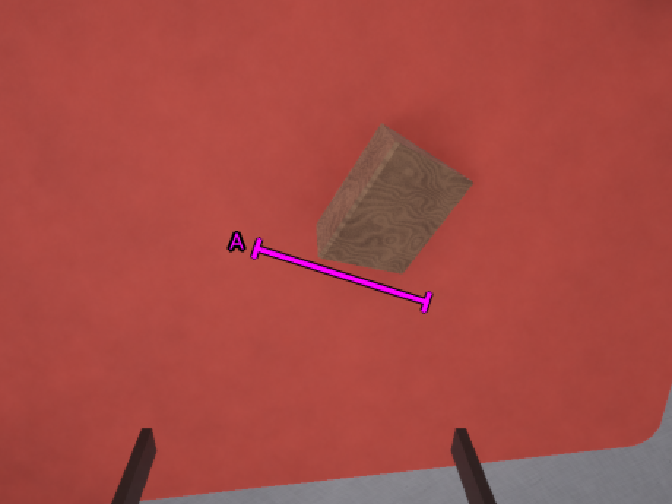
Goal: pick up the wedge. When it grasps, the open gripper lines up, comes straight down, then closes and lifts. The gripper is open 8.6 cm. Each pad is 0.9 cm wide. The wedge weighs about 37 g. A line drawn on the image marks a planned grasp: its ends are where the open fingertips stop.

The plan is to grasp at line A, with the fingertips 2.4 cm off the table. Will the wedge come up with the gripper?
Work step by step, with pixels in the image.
Open fingertips: (256, 248) and (426, 302)
Way in: clear.
Between the pads: nothing. They close 0.3 cm to the side of it.
Answer: No
